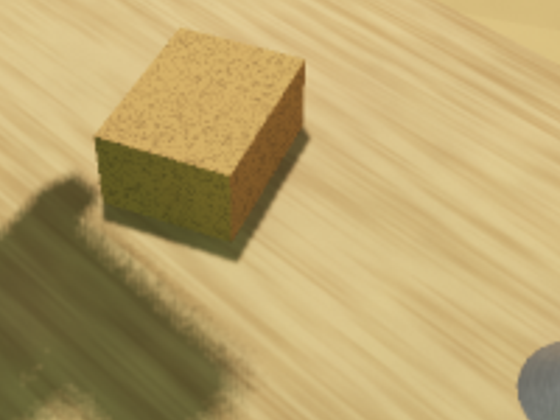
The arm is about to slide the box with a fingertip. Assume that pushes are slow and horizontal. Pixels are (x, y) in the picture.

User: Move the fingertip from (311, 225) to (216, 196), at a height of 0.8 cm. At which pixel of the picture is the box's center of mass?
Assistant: (204, 130)

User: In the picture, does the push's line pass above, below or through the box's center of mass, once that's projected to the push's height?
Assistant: Below it

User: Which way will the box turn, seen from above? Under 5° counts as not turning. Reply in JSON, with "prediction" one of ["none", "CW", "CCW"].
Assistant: {"prediction": "CW"}
